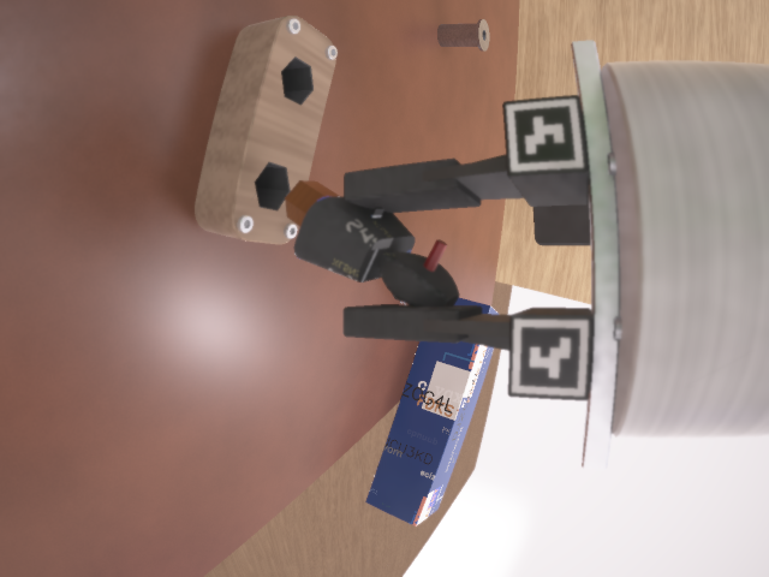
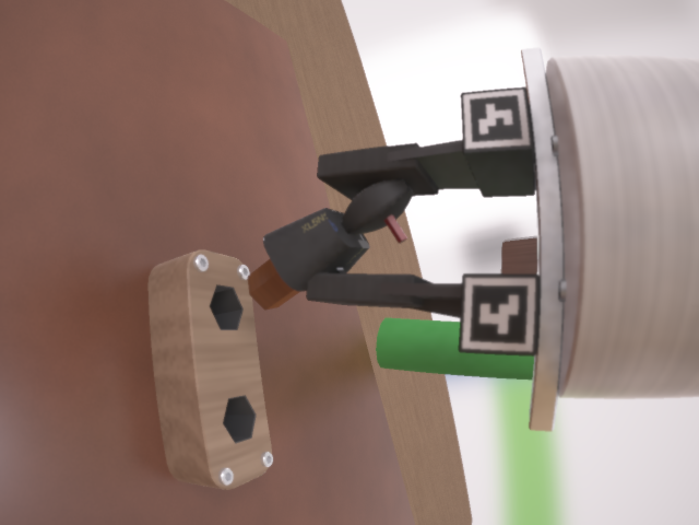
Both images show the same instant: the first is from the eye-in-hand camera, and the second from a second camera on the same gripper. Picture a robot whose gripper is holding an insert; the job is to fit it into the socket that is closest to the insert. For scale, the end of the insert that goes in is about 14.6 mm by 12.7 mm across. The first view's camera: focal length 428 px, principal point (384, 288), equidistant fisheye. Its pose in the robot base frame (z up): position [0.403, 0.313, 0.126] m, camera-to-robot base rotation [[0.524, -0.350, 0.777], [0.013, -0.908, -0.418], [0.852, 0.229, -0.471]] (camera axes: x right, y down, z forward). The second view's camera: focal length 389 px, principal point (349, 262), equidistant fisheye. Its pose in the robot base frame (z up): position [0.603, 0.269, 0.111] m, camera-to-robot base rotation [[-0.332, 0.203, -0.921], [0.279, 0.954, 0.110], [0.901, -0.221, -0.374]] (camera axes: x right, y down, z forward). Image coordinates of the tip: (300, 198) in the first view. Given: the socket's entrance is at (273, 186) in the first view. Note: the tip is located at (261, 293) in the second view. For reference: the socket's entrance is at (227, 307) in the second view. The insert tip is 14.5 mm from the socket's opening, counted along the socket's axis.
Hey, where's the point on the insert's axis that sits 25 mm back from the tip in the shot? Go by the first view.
(357, 237)
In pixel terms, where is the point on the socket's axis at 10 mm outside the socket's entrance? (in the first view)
(294, 189)
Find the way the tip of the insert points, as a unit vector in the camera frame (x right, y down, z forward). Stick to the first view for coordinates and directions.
[-0.75, -0.55, 0.37]
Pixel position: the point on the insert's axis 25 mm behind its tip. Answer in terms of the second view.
(319, 250)
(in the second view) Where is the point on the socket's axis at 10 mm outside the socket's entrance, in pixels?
(249, 303)
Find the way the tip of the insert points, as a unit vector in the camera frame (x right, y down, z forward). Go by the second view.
[-0.78, 0.54, 0.30]
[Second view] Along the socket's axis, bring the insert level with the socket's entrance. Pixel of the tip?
(229, 300)
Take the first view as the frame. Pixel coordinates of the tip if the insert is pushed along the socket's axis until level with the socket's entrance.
(268, 193)
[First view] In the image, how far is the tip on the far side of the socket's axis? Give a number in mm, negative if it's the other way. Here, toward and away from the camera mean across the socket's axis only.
-1.6
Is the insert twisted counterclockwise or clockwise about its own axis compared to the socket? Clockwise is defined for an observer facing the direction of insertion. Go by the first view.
counterclockwise
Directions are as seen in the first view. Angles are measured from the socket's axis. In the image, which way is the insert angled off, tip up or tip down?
Tip up
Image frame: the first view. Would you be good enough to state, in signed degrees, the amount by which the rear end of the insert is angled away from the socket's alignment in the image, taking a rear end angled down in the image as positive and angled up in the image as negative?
+20.2°
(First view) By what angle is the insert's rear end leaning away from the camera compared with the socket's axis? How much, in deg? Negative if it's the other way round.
0.3
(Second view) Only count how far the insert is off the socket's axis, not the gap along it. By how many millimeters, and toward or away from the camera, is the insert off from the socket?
1.9 mm away from the camera.
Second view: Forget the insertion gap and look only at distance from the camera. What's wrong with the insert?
Too far from the camera.
